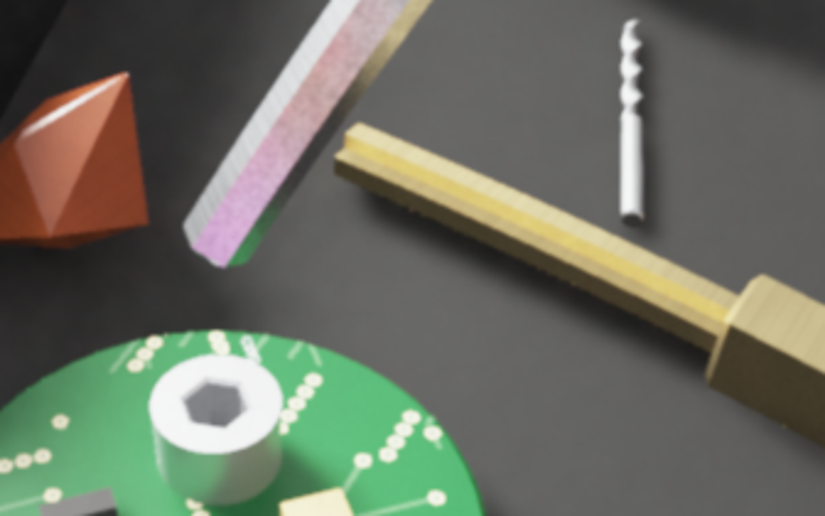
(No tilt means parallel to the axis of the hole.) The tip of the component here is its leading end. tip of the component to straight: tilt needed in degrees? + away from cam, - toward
+8°

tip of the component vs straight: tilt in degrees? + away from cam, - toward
-8°

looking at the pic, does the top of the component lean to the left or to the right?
right

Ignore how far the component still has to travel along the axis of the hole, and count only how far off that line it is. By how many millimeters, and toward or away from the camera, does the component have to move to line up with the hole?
3.8 mm away from the camera.

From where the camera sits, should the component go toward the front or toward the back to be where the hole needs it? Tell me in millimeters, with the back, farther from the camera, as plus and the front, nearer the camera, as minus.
+3.8 mm
